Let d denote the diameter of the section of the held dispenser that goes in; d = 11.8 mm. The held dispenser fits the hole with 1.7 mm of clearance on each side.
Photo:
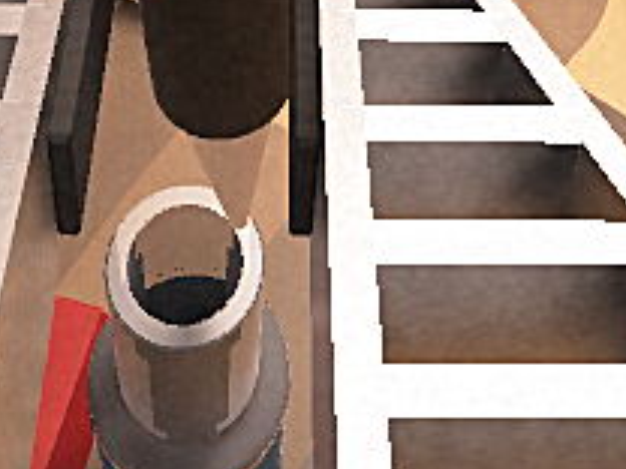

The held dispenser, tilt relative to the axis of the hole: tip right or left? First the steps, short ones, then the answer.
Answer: Tip at (238,219)
30 mm back along its center line: (225,91)
If it were straight, that would be at (242,91)
The difference has a component of 16.4 px left
At about 9.49 px/mm, that's 16.4 / 9.49 = 1.7 mm
Its top leans asin(1.7 / 30) = 3° that way, so its tip points right
Answer: Right
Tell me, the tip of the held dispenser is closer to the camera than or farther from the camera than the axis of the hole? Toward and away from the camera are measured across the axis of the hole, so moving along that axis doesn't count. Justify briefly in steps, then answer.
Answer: Tip at (238,219), hole at (185,262)
Gap along the axis ≈ 16.0 mm
Pushed straight in, it lands at (237,275)
Its miss has a component of 15.7 px closer to the camera
Scale that way ≈ 8.03 px/mm
Offset = 15.7 / 8.03 = 2.0 mm
Answer: Closer
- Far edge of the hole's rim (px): (185,204)
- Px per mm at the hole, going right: 7.7
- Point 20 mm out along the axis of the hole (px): (182,191)
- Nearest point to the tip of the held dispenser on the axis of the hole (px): (182,206)
